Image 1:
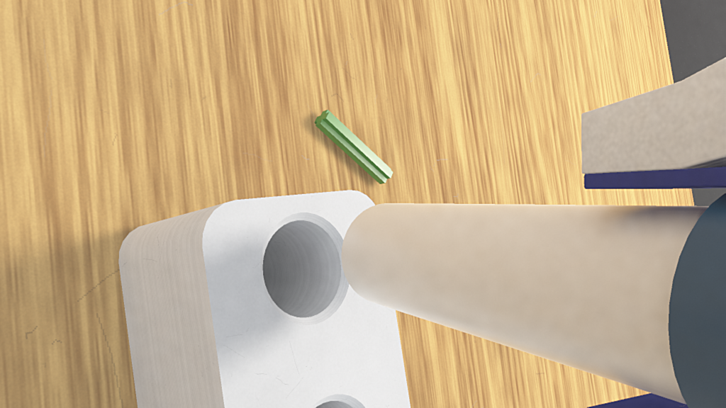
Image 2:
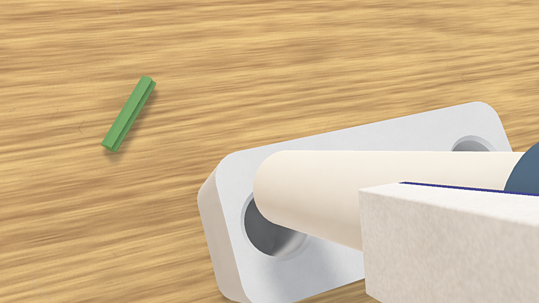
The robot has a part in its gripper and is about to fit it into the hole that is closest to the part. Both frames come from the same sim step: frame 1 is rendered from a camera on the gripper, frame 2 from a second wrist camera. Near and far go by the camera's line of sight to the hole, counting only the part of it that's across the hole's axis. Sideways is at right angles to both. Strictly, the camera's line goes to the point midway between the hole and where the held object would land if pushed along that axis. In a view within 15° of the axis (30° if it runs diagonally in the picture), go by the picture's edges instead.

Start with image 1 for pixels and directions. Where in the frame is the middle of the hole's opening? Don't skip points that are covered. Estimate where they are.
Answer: [308, 267]

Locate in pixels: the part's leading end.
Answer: [385, 253]

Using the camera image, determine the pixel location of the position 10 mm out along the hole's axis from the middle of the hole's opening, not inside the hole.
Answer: [330, 265]

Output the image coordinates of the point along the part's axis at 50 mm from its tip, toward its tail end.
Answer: [507, 273]

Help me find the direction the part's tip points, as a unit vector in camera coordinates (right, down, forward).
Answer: [-0.45, 0.00, 0.89]

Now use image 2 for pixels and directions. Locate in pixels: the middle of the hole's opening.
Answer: [278, 221]

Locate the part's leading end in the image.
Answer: [285, 187]

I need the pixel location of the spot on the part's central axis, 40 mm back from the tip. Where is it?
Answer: [353, 198]

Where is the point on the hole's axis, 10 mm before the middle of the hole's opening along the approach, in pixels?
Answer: [286, 218]

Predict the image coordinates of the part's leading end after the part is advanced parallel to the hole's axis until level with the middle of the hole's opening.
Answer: [269, 196]

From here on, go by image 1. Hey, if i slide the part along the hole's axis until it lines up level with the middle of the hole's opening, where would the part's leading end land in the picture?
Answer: [335, 258]

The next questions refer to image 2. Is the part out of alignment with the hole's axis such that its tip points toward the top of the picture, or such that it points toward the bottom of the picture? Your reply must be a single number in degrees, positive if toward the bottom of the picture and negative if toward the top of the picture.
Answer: -17.4

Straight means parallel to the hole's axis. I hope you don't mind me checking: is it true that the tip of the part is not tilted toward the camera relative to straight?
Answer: No

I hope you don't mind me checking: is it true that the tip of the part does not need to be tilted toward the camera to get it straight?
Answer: Yes
